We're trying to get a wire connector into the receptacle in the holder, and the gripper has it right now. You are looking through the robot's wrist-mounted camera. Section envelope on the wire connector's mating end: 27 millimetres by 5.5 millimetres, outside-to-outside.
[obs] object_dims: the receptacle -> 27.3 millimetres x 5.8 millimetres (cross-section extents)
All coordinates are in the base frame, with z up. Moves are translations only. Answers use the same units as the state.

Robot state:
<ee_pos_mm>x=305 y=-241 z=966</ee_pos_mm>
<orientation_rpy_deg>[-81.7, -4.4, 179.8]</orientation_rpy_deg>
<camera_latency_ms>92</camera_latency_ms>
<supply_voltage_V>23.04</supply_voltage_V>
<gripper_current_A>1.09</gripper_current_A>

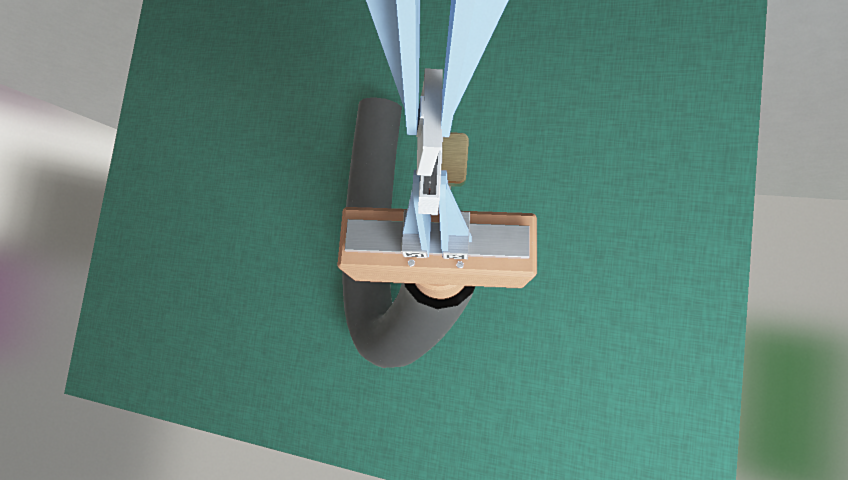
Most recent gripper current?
1.09 A
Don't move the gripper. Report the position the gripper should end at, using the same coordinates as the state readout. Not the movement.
x=305 y=-241 z=966
